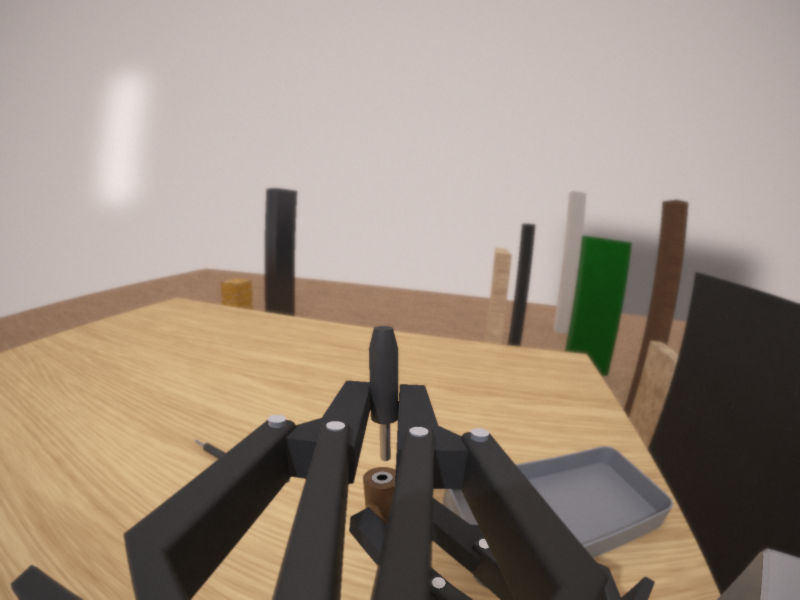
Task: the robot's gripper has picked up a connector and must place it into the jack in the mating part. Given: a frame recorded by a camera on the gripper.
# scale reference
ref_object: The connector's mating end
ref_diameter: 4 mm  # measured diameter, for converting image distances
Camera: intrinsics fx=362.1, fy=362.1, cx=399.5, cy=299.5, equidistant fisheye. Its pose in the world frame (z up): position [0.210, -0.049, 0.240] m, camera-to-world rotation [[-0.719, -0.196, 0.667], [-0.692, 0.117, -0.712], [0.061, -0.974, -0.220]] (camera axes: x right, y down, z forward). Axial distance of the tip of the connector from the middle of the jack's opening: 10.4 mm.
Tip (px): x=385, y=459
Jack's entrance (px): x=382, y=477
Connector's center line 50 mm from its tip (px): x=383, y=331
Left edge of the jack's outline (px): x=376, y=477
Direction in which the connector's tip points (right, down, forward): [0.00, 0.99, 0.15]
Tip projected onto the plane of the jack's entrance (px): x=386, y=480
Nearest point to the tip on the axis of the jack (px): x=381, y=456
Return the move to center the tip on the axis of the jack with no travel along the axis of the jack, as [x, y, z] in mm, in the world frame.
[2.8, -0.4, -0.3]
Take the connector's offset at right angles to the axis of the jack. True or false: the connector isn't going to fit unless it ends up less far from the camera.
False
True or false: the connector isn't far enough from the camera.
True
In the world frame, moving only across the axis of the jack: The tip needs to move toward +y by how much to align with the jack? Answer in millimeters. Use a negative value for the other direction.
-0.4
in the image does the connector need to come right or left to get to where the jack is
left
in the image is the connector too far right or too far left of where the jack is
too far right
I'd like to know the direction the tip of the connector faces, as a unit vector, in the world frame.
[-0.10, 0.01, -1.00]
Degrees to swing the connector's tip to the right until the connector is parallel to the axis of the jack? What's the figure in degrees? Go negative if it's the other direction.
1
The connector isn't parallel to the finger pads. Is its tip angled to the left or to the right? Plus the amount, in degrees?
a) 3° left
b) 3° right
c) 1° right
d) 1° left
b
